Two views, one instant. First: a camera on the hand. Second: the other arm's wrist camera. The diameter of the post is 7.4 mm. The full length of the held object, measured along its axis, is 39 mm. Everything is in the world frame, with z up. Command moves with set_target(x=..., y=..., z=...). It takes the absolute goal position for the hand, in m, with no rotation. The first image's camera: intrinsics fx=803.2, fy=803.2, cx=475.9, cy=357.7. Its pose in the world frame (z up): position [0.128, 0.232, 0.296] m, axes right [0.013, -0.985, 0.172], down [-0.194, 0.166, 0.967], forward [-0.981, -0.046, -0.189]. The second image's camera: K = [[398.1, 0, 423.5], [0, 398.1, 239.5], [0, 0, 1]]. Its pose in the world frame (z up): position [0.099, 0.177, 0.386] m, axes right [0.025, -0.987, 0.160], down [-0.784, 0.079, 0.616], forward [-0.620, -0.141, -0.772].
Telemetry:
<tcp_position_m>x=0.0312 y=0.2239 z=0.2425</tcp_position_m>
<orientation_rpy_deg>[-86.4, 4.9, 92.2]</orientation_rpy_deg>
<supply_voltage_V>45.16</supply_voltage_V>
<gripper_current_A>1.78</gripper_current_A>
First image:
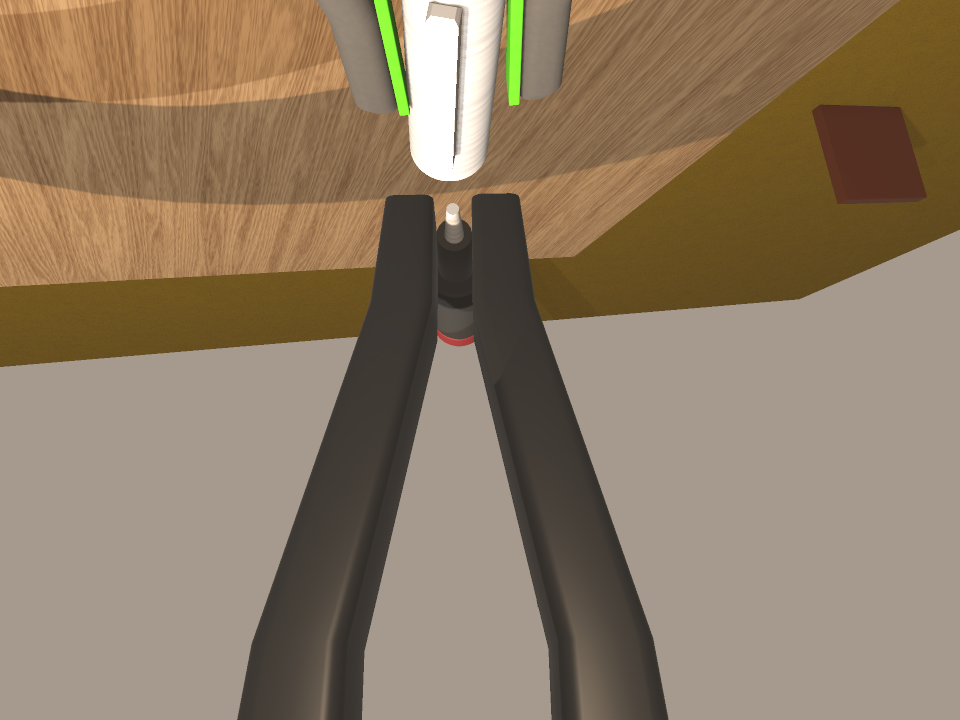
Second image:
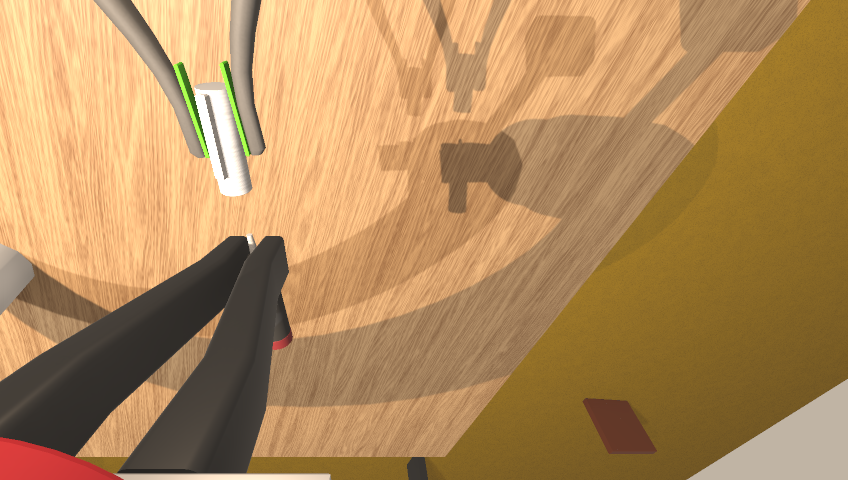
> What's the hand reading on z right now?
0.2425
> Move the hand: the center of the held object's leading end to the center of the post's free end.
set_target(x=0.0100, y=0.2239, z=0.2438)
